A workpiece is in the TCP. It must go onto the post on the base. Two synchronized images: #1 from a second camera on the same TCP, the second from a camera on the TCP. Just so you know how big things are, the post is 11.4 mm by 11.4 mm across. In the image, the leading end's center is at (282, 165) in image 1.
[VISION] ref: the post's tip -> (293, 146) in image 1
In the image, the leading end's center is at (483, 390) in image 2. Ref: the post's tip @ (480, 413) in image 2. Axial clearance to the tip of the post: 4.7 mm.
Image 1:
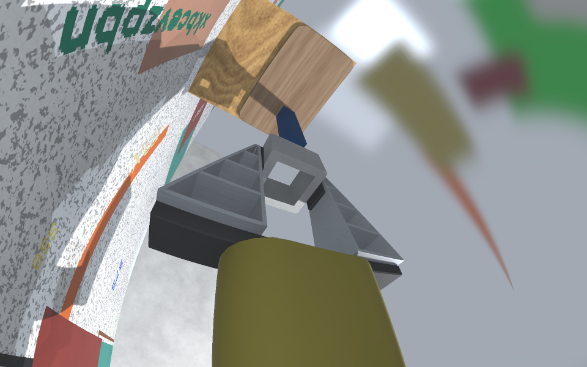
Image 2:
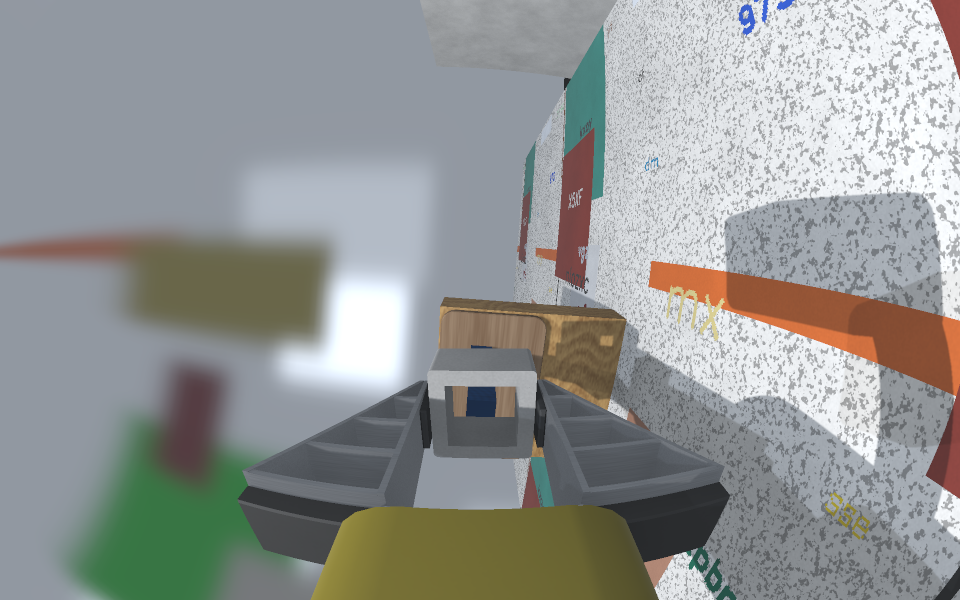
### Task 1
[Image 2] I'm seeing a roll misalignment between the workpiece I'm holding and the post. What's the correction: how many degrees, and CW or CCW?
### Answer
5° CW

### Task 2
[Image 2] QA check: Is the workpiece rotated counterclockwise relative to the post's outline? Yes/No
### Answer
Yes
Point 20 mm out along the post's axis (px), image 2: (480, 442)

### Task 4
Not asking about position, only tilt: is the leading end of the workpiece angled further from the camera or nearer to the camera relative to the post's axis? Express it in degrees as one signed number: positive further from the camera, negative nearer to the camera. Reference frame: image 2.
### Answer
0
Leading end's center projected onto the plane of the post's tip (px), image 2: (483, 384)
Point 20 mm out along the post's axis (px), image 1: (298, 164)
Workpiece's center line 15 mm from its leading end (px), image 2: (482, 411)
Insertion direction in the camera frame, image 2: [0.00, -0.23, 0.97]
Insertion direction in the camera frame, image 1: [-0.12, -0.60, 0.79]
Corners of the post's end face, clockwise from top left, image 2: (467, 399), (496, 401), (493, 425), (465, 424)
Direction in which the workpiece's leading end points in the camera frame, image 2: [0.04, -0.23, 0.97]

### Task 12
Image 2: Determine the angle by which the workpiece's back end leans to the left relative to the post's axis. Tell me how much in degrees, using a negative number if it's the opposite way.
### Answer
2

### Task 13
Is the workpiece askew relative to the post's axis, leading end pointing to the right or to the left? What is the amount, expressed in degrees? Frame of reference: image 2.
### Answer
Right, 2°
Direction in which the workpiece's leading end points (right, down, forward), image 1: [-0.15, -0.61, 0.78]
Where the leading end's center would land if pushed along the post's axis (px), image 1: (282, 161)

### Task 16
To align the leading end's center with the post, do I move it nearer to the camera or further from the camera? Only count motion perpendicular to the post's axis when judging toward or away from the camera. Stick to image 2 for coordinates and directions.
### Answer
Further

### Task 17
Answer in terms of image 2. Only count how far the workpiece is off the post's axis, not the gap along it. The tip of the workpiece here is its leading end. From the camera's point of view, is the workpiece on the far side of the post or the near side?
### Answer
The near side
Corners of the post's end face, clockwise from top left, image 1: (291, 134), (307, 143), (296, 157), (280, 149)

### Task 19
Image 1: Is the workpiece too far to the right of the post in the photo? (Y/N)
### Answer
N

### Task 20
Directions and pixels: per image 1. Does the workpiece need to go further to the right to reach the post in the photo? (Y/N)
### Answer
Y
